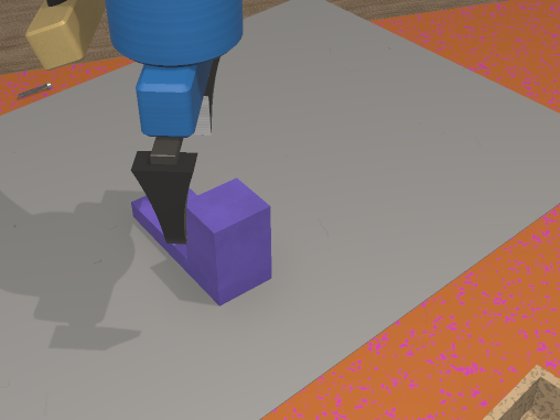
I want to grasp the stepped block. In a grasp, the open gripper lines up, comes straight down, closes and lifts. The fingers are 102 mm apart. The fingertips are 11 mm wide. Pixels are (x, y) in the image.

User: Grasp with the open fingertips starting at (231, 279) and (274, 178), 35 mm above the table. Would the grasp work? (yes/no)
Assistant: no
